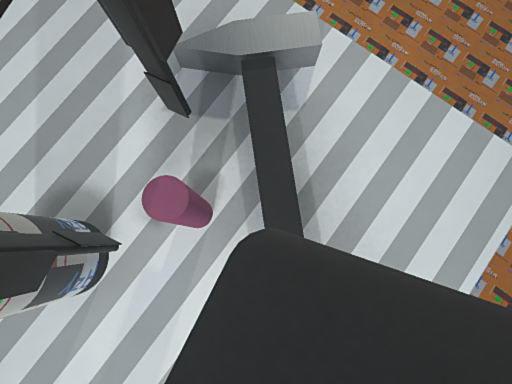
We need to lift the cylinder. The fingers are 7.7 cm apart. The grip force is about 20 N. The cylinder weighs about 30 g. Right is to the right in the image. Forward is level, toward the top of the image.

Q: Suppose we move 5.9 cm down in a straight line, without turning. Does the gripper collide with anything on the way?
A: No
